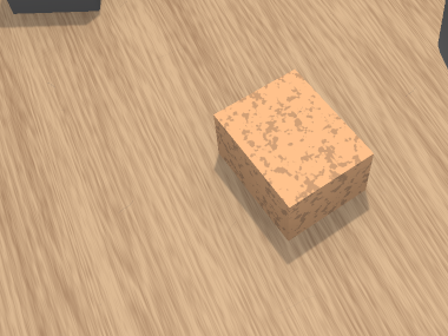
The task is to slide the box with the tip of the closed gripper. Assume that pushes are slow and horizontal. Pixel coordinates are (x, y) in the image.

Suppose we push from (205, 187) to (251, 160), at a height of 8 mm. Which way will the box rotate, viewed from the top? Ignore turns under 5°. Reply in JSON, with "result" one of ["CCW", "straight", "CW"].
{"result": "CW"}
